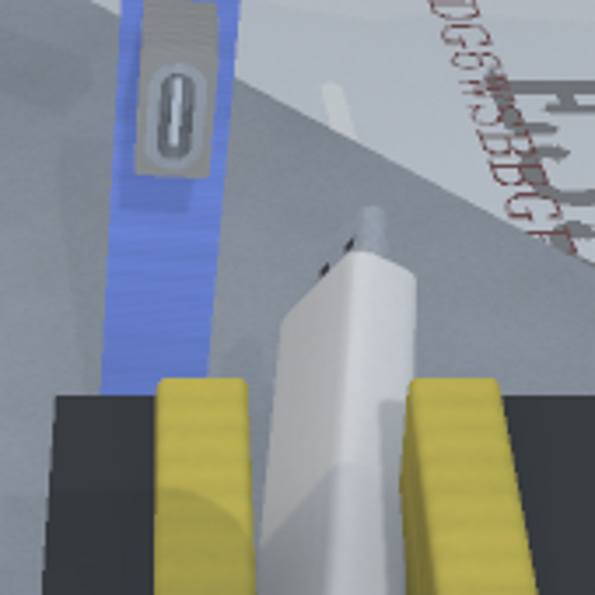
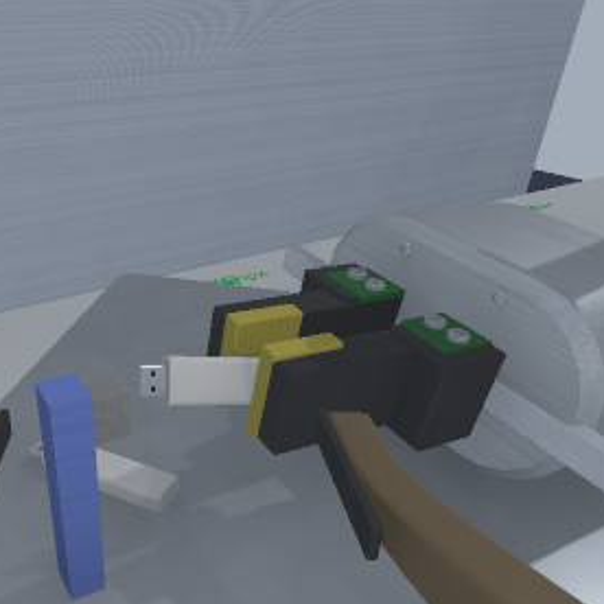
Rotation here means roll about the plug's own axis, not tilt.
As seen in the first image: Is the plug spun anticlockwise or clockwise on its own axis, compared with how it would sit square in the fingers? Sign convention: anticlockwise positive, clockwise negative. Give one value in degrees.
-29

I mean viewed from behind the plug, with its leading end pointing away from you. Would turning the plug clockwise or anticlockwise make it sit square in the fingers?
anticlockwise

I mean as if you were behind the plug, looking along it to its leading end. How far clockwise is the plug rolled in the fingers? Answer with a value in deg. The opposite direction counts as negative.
29

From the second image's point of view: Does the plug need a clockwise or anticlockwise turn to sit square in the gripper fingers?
clockwise
